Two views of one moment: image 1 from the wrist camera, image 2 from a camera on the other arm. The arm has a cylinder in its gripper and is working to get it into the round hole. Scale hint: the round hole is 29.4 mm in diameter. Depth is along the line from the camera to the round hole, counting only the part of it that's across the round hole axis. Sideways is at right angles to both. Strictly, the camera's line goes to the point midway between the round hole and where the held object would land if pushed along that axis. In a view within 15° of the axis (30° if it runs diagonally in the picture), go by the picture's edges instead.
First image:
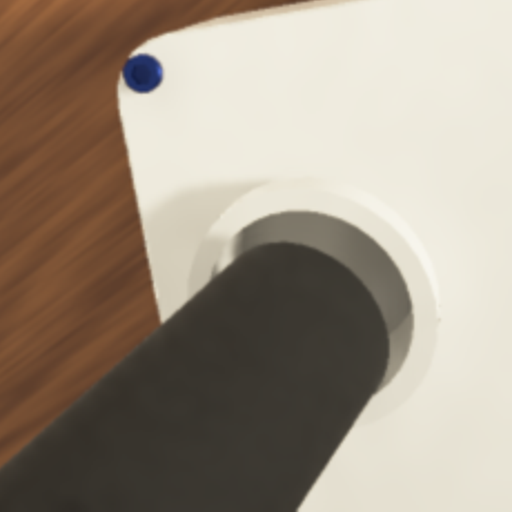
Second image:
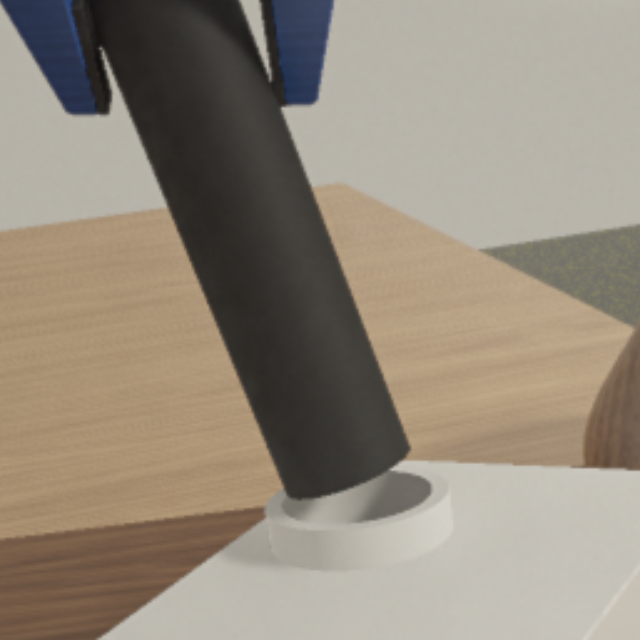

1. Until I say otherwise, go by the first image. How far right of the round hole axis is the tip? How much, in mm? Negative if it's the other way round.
-0.1

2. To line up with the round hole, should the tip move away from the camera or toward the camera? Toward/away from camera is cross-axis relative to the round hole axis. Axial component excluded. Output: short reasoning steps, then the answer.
The first image: tip at (298, 328), round hole at (307, 309)
The second image: tip at (348, 469), round hole at (357, 496)
Let g be the gap along the axis, d the offset away from the first image's camera, and s the offset to the right in the first image
s ≈ -0.1 mm
In the first image it looks 2.9 mm out along the axis: 0.33 g + 0.94 d = 2.9
In the second image it looks 5.2 mm out along the axis: 0.94 g - 0.15 d - 0.3 s = 5.2
Solving: g = 5.7 mm, d = 1.1 mm
So: Toward

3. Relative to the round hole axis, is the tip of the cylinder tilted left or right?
Right

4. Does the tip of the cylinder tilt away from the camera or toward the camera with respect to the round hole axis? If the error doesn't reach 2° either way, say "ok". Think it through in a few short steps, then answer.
Tip at (298, 328)
30 mm back along its center line: (210, 429)
If it were straight, that would be at (261, 411)
The difference has a component of 44.1 px away from the camera
At about 7.85 px/mm, that's 44.1 / 7.85 = 5.6 mm
Its tail end leans asin(5.6 / 30) = 11° that way, so its tip points toward the camera
So: Toward
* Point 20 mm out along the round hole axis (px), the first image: (286, 357)
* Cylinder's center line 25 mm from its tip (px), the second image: (300, 349)
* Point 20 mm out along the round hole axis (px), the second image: (344, 397)
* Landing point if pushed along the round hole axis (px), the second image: (352, 497)
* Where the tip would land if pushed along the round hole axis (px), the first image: (304, 315)

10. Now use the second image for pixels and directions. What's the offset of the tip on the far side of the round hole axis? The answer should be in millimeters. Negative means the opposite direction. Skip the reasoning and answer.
-0.4
